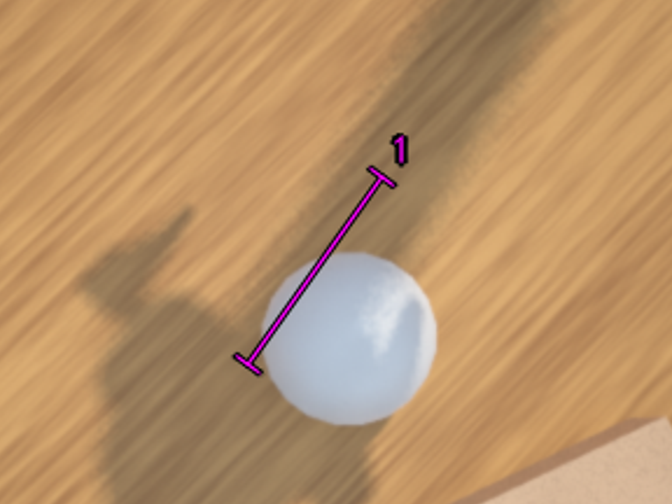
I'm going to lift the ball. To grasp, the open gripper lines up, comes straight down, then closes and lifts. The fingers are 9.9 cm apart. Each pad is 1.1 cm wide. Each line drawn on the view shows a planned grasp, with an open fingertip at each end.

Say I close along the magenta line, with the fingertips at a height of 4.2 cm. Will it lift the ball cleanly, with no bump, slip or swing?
No
